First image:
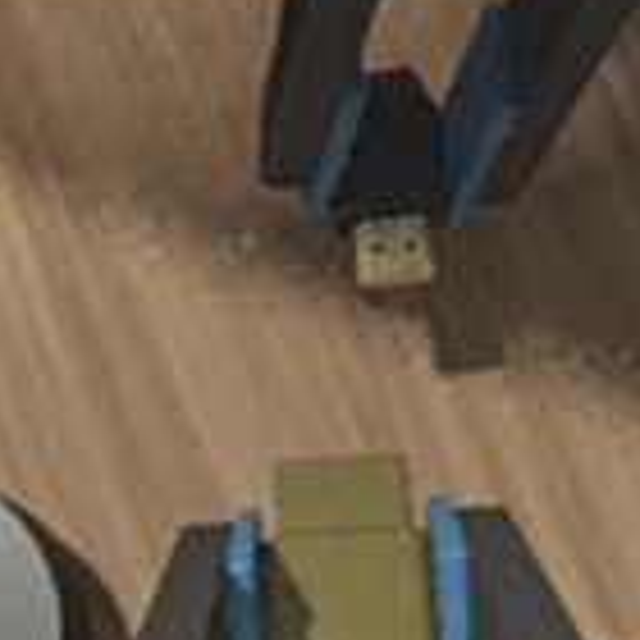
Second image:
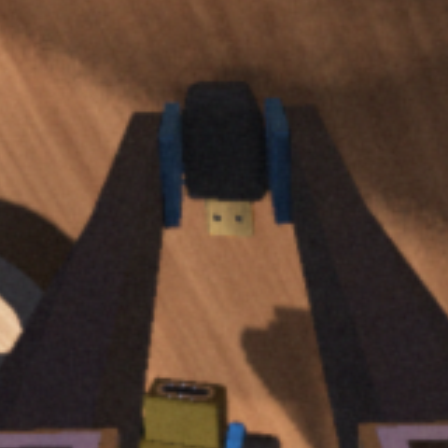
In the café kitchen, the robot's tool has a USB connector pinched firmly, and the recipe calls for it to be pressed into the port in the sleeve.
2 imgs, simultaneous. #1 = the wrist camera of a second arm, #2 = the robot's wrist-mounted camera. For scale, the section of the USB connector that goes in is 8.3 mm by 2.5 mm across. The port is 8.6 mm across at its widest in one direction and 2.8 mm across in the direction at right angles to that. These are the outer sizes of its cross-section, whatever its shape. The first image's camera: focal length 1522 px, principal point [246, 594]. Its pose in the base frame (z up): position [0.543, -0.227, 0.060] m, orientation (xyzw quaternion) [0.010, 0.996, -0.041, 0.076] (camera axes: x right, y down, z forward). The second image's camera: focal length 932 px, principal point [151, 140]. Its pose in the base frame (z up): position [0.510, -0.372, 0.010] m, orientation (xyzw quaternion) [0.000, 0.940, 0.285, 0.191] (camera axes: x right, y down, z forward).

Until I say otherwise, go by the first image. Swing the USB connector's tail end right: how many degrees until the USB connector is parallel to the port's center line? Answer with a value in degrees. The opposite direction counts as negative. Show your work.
Tip at [397, 279]
20 mm back along its center line: [380, 123]
If it were straight, that would be at [385, 129]
The difference has a component of 4.8 px left
At about 8.81 px/mm, that's 4.8 / 8.81 = 0.5 mm
Its tail end leans asin(0.5 / 20) = 1° that way, so its tip points right
Final answer: 1

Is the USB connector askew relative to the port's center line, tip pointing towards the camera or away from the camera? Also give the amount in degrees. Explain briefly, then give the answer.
Tip at [397, 279]
20 mm back along its center line: [380, 123]
If it were straight, that would be at [385, 129]
The difference has a component of 7.7 px towards the camera
At about 5.64 px/mm, that's 7.7 / 5.64 = 1.4 mm
Its tail end leans asin(1.4 / 20) = 4° that way, so its tip points away from the camera
Final answer: away, 4 deg

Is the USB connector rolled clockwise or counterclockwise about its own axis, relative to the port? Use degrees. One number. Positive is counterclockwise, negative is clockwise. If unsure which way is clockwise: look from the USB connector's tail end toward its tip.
-3

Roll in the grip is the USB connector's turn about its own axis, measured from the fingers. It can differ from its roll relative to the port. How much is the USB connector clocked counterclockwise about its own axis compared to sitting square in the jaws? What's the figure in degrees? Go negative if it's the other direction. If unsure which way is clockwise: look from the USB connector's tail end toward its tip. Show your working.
Across its tip, its midline runs from [360, 283] to [434, 274]
Square in the fingers, that would run from [361, 277] to [432, 280]
So it's rolled about 17° clockwise
Final answer: -17

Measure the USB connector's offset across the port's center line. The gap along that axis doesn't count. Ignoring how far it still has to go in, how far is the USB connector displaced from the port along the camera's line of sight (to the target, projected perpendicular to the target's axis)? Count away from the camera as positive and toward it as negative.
+7.1 mm

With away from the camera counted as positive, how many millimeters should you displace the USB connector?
-7.1 mm
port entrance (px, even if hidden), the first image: [340, 471]
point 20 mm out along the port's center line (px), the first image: [329, 298]
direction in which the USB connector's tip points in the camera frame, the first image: [0.07, 0.95, -0.30]
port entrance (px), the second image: [184, 390]
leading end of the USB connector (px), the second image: [231, 233]
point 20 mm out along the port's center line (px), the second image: [178, 281]
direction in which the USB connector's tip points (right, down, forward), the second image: [0.11, 0.94, 0.33]
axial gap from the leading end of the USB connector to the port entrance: 26.2 mm
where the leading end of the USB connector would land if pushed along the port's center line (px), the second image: [237, 374]
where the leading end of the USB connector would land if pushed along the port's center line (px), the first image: [414, 495]
